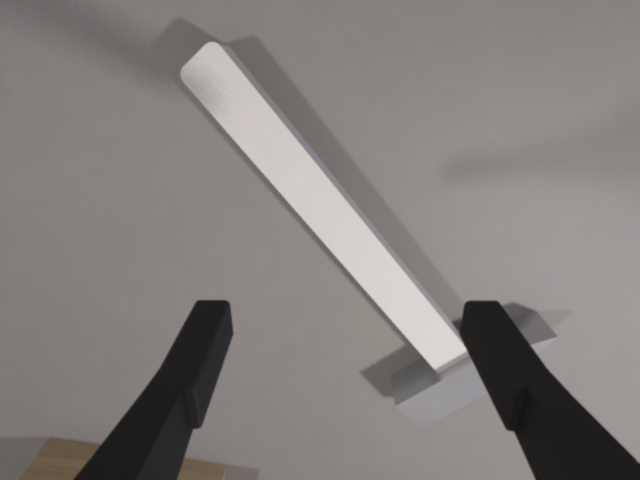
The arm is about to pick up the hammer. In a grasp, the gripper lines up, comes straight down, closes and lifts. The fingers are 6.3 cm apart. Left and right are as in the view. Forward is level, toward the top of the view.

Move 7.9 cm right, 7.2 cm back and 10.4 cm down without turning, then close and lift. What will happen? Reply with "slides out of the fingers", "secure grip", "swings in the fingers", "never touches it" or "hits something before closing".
hits something before closing

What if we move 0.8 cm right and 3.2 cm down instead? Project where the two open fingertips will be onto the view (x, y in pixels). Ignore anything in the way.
(274, 266) and (455, 266)

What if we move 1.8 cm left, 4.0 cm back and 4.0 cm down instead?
(218, 342) and (372, 342)

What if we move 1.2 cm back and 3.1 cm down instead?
(253, 294) and (429, 295)

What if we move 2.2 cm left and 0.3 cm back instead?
(153, 325) and (378, 326)
